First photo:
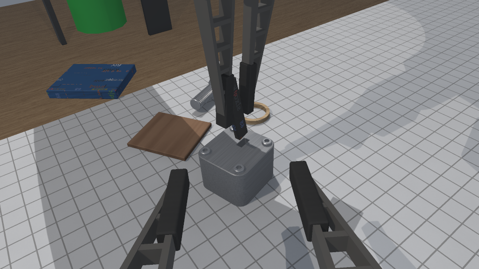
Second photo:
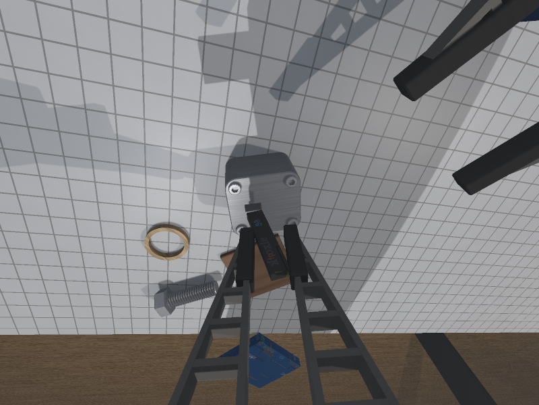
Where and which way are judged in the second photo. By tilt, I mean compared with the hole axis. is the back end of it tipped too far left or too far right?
right

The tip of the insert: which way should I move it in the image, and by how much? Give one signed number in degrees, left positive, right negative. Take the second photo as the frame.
-9°

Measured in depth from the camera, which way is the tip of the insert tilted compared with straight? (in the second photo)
Toward the camera
